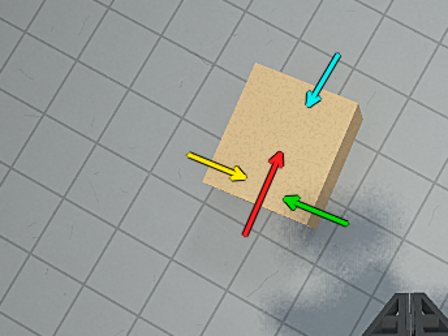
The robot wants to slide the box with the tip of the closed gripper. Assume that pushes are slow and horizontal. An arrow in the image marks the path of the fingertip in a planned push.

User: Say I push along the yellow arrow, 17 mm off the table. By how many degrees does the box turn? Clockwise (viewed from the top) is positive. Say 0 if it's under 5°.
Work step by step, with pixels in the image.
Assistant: The push goes from [189, 154] to [243, 177].
In the image, it goes mostly right.
The center of mass is at [287, 149].
The push's line passes below the center of mass.
Pushing right, below the center of mass, turns it counterclockwise.
Answer: -22
